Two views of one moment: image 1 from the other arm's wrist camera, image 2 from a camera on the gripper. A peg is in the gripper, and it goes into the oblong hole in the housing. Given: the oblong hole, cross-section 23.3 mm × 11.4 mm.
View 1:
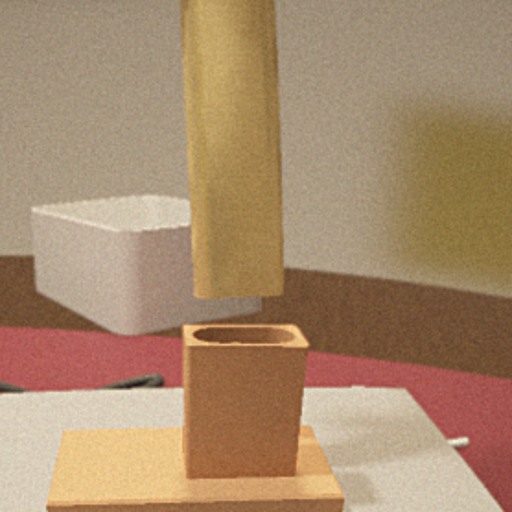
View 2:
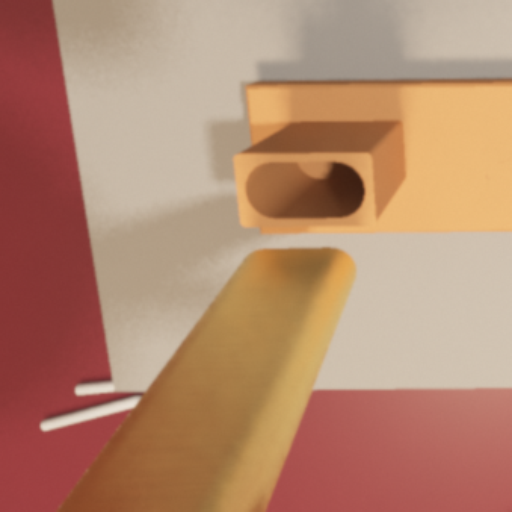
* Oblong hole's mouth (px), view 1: (244, 334)
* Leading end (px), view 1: (239, 293)
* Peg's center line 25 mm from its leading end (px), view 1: (236, 190)
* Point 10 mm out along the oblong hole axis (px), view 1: (246, 291)
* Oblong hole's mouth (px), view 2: (305, 190)
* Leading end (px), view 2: (299, 271)
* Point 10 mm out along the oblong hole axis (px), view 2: (288, 206)
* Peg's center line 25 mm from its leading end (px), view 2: (258, 344)
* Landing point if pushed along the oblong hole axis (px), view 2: (308, 260)
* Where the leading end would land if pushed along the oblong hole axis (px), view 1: (238, 316)
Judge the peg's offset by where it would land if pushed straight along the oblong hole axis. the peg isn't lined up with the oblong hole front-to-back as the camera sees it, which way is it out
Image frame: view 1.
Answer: back, away from the camera
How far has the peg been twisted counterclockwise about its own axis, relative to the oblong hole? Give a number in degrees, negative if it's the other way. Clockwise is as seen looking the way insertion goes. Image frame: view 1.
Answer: -1
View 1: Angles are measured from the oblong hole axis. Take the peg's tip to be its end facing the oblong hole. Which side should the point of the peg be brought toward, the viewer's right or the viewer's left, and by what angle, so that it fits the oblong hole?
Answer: The viewer's left, 4°
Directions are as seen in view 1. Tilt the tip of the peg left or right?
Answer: Left
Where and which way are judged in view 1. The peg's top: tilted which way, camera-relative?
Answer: Away from the camera.
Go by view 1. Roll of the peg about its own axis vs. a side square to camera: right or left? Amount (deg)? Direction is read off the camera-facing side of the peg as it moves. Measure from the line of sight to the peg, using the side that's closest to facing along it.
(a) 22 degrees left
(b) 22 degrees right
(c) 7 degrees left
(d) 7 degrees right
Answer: d
